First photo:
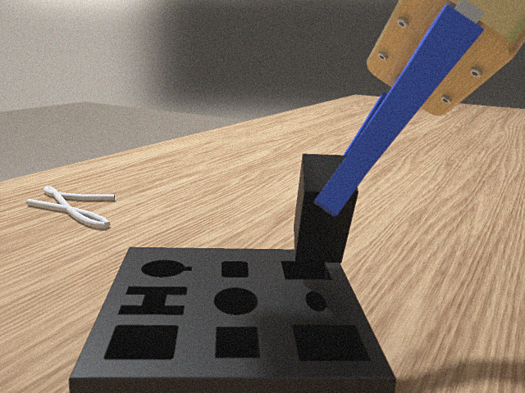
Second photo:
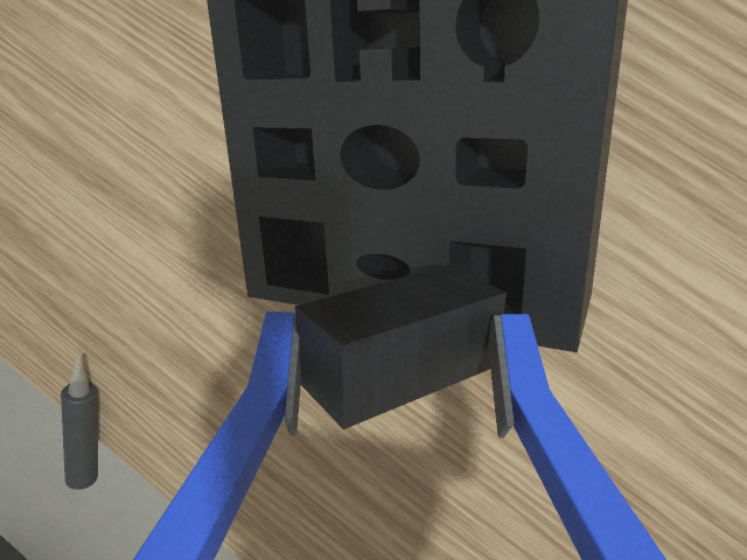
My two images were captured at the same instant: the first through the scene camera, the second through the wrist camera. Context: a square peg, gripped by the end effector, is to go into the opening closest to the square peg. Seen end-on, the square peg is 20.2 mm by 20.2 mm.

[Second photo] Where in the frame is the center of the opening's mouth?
(485, 280)
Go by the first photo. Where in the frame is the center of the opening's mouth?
(305, 269)
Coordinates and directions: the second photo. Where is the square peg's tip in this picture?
(472, 314)
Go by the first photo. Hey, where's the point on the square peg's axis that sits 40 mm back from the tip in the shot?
(328, 180)
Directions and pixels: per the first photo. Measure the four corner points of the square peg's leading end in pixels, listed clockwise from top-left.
(293, 225), (338, 226), (341, 263), (294, 261)
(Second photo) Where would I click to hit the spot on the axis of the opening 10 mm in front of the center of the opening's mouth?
(475, 294)
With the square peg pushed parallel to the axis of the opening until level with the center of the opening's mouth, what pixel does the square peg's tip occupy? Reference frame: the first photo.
(315, 269)
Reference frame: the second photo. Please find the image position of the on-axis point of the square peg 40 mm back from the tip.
(336, 360)
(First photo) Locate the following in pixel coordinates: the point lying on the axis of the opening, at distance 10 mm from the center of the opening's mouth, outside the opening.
(306, 249)
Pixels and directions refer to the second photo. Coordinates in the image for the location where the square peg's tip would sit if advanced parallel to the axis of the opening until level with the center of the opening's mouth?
(485, 295)
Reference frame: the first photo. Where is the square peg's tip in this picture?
(316, 243)
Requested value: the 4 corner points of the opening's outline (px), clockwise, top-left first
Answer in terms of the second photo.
(449, 240), (526, 248), (521, 320), (448, 308)
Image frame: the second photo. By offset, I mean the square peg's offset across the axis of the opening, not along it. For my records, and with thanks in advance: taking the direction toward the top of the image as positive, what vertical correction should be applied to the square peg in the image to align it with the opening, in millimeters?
+4 mm
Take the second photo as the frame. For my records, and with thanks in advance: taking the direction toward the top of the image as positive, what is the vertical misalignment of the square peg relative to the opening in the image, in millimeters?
-4 mm
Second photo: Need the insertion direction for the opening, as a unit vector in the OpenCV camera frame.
[0.42, -0.37, 0.83]
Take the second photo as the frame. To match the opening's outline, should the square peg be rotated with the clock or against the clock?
against
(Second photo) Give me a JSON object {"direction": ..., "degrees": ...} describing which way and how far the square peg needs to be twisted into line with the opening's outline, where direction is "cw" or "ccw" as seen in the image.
{"direction": "ccw", "degrees": 3}
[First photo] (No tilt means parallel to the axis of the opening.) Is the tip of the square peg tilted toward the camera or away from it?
away
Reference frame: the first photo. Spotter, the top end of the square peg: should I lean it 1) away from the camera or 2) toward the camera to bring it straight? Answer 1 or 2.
1
